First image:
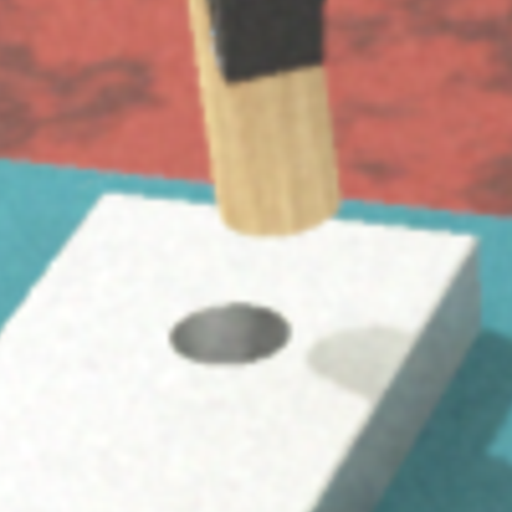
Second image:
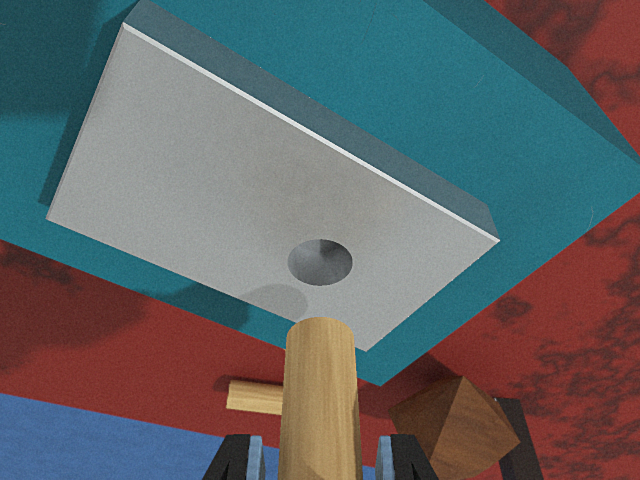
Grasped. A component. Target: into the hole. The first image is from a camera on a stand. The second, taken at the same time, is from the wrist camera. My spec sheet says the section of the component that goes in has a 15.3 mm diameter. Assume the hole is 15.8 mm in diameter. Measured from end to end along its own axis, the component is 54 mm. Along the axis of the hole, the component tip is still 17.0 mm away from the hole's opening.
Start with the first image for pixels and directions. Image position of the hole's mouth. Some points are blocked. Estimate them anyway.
(230, 334)
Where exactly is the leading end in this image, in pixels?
(279, 207)
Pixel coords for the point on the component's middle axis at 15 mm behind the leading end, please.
(265, 103)
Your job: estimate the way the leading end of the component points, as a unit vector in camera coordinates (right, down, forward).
[0.07, 0.87, 0.50]
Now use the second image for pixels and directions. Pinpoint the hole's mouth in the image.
(320, 263)
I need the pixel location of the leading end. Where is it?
(320, 339)
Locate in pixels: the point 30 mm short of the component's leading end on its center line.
(320, 468)
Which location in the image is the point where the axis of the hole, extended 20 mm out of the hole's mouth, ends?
(319, 329)
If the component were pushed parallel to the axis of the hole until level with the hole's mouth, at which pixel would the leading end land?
(320, 284)
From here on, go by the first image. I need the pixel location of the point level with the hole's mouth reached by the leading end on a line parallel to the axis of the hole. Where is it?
(288, 323)
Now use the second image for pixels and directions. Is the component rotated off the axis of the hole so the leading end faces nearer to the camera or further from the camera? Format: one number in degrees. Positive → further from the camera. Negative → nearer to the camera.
2.9
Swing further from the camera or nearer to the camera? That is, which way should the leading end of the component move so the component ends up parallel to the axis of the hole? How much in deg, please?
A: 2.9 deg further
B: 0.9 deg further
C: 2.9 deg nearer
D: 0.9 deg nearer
C
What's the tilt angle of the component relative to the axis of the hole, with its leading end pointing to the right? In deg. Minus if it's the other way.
-0.3
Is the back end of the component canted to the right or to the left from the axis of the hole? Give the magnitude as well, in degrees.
right, 0.3 deg
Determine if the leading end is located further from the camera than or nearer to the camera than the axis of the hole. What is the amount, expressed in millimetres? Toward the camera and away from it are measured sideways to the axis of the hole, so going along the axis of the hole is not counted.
further, 7.5 mm
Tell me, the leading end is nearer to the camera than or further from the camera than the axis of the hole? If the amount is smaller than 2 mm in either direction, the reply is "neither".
further
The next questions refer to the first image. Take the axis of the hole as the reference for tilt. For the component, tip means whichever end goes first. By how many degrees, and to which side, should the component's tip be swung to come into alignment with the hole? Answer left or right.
2.9 degrees, left
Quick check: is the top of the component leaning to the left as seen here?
Yes.
